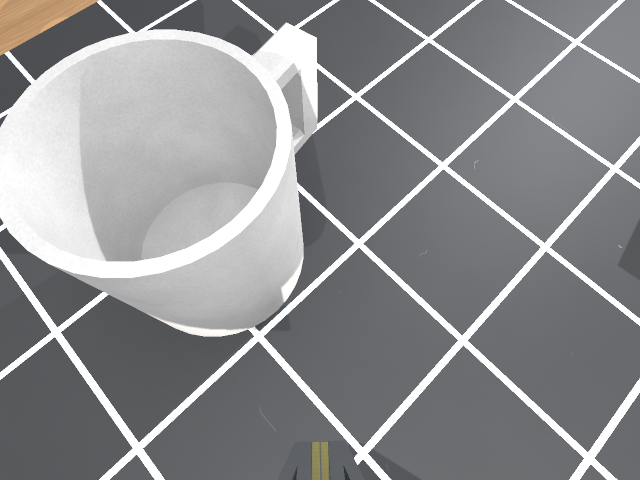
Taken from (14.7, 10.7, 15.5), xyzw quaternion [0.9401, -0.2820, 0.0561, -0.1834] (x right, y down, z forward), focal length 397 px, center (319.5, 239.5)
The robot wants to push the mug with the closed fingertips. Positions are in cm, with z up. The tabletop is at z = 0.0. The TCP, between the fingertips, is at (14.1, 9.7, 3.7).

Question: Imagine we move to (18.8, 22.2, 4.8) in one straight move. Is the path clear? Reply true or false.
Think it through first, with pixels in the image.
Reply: Path of the gripper's tip: (320, 448) to (238, 48)
Height above the table: 3.7 cm to 4.8 cm
After 4.5 cm, a finger hits the mug at (264, 279).
Answer: false
